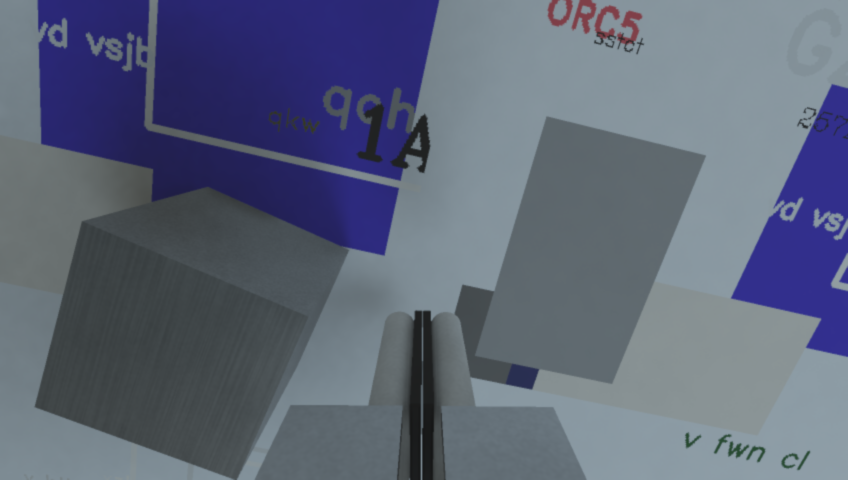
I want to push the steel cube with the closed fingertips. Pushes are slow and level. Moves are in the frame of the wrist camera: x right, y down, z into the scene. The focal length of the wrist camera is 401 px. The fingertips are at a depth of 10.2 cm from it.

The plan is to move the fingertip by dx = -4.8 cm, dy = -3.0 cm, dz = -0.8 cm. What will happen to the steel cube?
It slides, and turns counterclockwise by about 55° (seen from above).

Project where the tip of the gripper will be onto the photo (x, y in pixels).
[218, 223]
